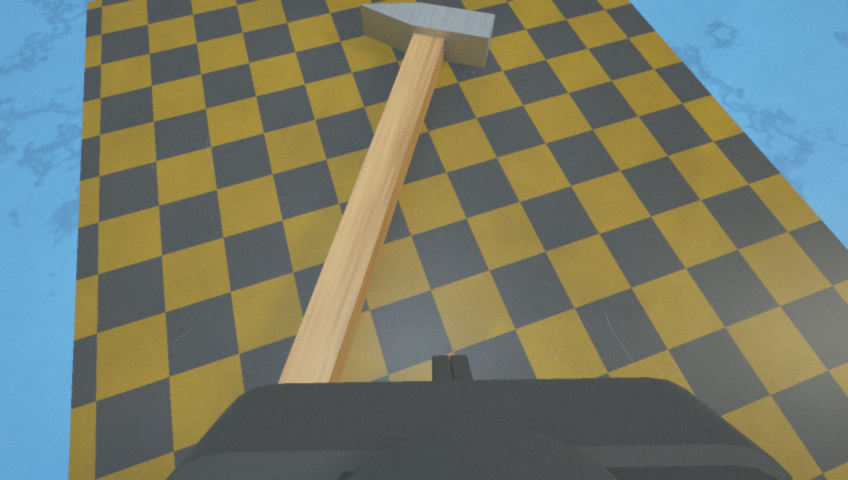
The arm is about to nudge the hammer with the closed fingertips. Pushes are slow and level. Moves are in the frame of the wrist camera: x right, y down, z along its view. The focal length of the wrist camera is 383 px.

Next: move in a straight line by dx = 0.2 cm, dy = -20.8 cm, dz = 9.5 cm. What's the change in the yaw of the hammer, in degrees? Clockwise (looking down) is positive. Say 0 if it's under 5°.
-17
